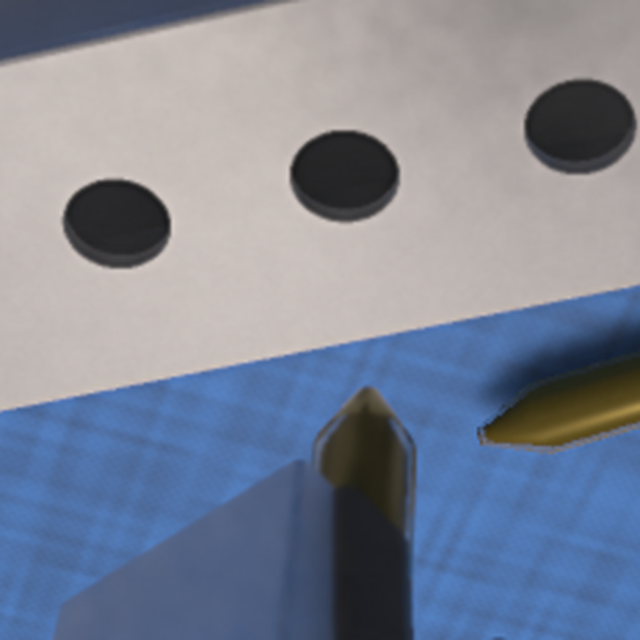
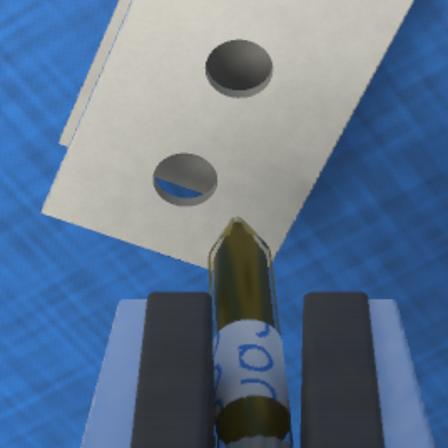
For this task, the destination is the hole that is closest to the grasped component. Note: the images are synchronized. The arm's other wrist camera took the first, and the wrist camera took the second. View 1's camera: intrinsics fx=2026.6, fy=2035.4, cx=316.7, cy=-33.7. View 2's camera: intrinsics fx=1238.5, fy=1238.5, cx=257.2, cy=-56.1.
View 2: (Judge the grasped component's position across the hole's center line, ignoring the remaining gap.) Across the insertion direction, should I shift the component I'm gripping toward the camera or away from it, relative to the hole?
I should shift it toward the camera.

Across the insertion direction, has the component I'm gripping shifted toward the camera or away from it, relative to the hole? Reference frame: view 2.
It has shifted away from the camera.

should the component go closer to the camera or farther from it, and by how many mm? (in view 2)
closer to the camera, 3.1 mm

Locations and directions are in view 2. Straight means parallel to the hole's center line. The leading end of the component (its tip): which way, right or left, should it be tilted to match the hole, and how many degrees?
Right, 3.8°

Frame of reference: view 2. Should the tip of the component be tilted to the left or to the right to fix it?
The tip should be tilted to the right.
